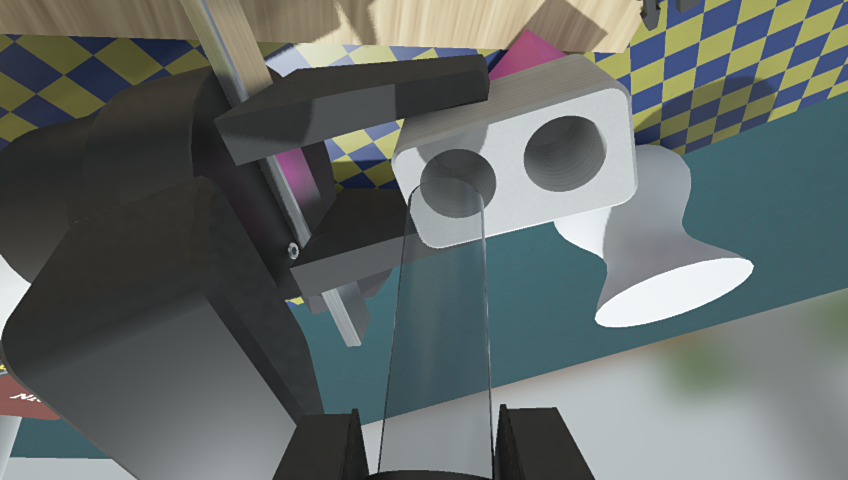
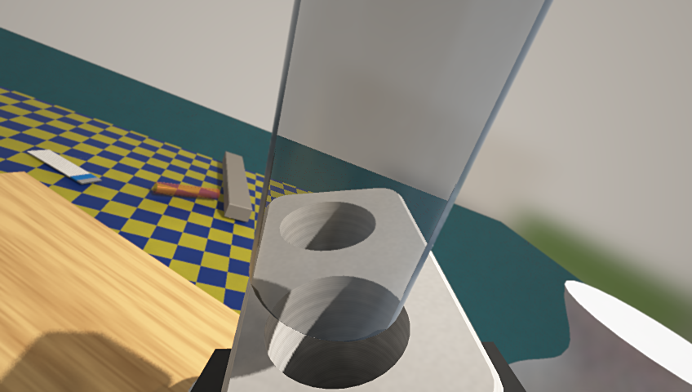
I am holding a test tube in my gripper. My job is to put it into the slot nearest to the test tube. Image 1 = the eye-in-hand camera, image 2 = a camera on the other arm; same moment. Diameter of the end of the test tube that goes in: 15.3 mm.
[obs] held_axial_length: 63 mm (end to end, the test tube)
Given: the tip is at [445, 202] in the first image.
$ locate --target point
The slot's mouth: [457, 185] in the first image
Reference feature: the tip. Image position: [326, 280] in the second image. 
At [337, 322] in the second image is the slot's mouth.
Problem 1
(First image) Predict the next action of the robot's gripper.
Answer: Tilt the test tube's rear end 18° closer to the camera, pivoting on its tip. Move the test tube 3 mm right. Then guide it straight in.
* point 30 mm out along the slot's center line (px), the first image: [458, 267]
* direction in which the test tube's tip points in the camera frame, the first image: [0.06, -0.78, 0.63]
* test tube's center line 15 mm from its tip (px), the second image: [370, 144]
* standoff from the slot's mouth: 8 mm
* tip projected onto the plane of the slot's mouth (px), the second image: [331, 339]
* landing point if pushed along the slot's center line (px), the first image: [446, 185]
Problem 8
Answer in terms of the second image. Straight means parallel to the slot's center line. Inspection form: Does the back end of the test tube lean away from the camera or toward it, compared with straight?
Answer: The back end leans 6° toward the camera.
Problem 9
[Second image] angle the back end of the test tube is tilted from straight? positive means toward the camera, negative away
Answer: +6°
